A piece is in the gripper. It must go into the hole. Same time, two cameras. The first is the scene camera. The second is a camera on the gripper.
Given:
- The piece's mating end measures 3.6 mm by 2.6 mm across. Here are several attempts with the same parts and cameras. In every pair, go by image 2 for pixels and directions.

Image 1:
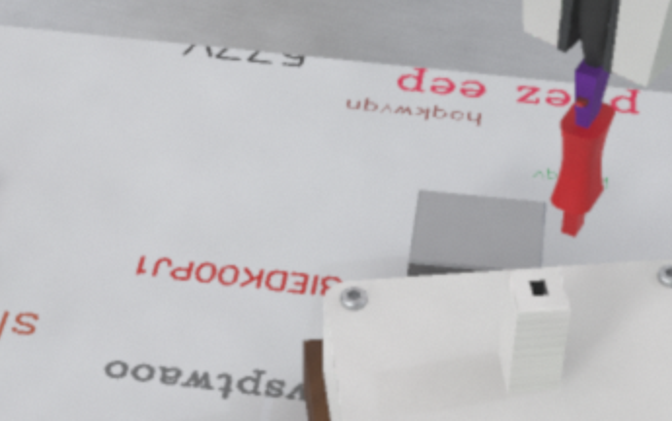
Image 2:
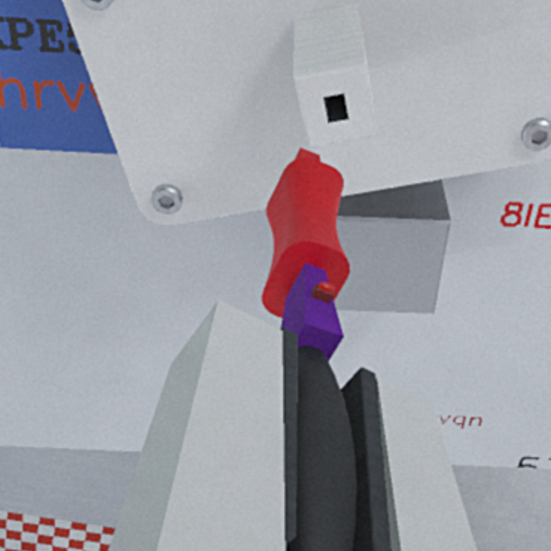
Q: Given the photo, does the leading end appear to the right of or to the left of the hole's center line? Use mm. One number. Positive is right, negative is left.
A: -4.2
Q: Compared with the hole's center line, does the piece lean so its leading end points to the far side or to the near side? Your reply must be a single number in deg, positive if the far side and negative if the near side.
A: 0
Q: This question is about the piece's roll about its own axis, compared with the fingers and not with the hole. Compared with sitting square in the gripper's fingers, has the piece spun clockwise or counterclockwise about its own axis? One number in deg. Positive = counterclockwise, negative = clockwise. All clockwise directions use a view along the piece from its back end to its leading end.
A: 9
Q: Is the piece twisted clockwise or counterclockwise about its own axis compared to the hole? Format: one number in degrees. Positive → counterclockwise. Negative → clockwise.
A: -35

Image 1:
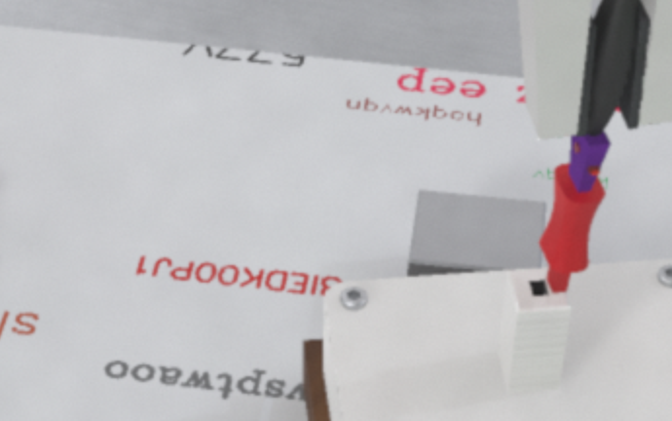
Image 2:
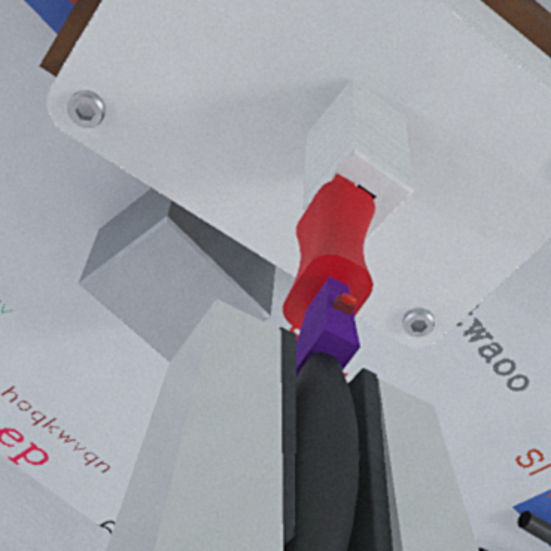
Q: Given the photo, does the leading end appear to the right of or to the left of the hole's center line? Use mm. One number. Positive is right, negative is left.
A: -2.4
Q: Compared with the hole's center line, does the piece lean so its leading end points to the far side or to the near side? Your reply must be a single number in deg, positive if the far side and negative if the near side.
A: 2
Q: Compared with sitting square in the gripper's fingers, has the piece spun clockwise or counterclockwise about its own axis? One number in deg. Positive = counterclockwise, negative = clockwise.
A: 4
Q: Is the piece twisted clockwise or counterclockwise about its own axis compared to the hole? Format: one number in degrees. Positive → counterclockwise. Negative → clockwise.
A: 8

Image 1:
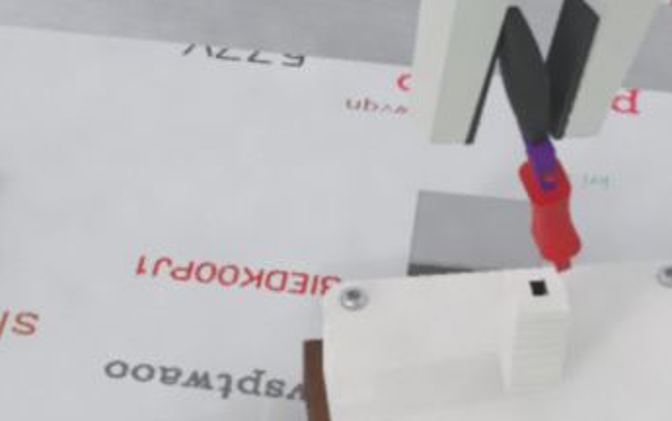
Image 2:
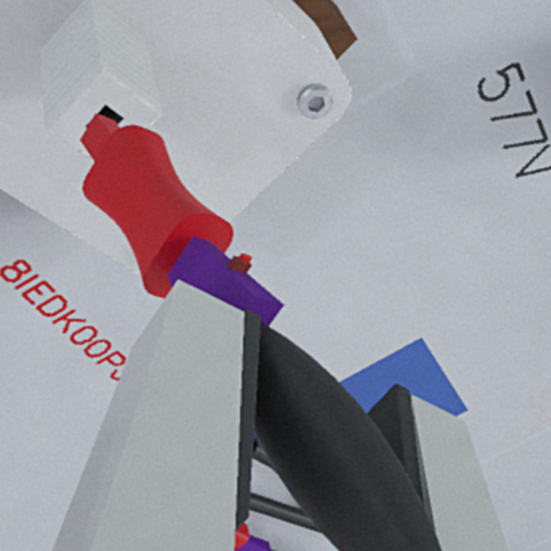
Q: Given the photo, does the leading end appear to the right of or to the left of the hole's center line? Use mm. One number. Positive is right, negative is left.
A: -1.0
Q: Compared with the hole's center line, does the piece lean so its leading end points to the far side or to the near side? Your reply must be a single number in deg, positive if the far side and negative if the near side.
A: -4
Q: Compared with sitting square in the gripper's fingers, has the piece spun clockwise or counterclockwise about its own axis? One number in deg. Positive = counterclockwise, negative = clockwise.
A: -3
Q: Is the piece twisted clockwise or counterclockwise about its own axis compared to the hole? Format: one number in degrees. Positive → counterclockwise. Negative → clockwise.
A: 9

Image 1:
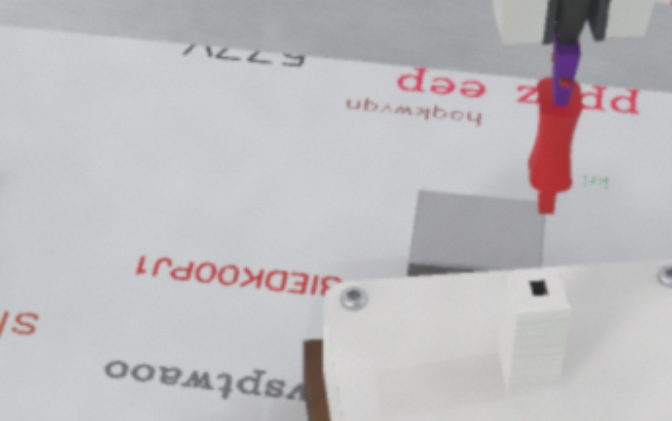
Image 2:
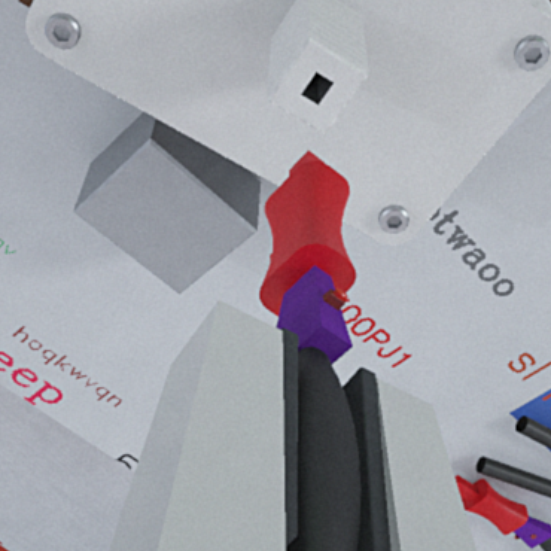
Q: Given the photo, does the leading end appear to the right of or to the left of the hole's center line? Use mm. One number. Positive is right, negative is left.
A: -1.4
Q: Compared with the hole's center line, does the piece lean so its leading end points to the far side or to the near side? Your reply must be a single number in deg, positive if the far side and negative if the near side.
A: 0
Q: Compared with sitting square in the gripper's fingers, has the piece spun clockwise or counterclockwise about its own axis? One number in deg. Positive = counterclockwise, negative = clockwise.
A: -8
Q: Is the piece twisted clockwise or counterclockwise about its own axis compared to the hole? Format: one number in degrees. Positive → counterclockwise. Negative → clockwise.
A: -8

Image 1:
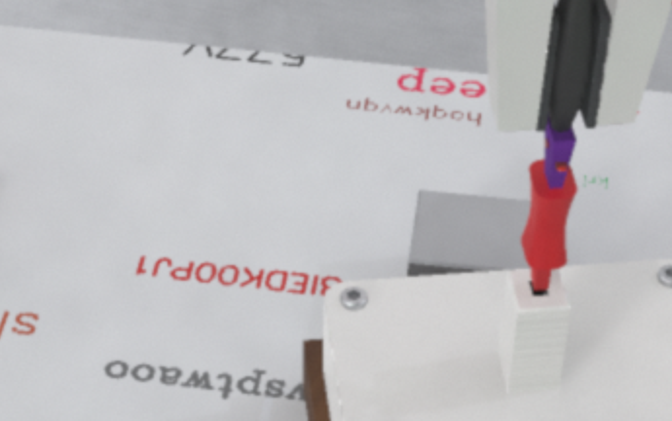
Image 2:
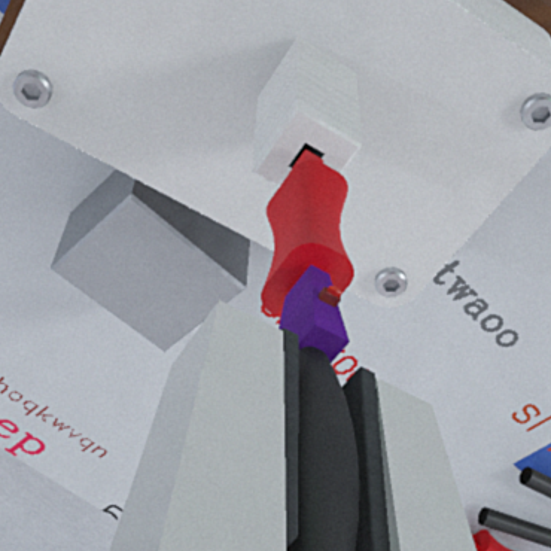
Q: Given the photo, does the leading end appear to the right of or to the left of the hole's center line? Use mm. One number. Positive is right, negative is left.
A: 0.0
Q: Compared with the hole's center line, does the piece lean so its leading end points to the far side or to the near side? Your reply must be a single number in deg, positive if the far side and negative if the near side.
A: 0
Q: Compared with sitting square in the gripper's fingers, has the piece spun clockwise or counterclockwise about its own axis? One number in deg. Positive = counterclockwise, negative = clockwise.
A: 0
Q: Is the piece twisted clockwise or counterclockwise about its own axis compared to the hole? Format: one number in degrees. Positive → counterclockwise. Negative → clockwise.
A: 0

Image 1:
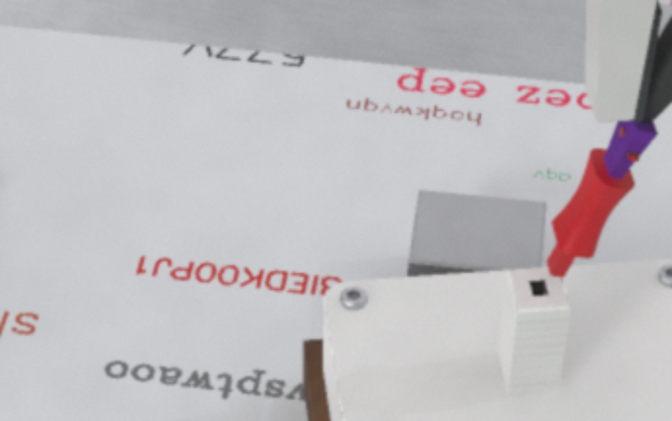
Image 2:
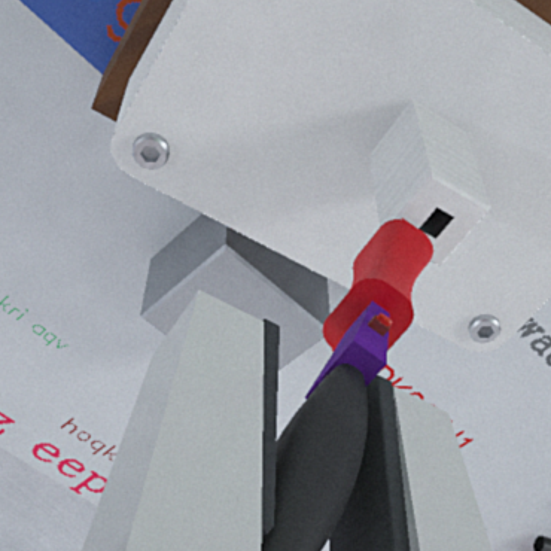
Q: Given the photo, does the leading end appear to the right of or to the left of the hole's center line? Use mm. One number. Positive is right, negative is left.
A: -4.3
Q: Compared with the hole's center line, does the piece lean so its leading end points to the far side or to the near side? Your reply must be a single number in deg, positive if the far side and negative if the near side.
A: 13
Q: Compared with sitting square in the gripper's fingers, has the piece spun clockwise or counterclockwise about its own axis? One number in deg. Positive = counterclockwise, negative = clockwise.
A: 0
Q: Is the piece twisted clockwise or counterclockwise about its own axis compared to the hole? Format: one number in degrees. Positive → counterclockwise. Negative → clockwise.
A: 0
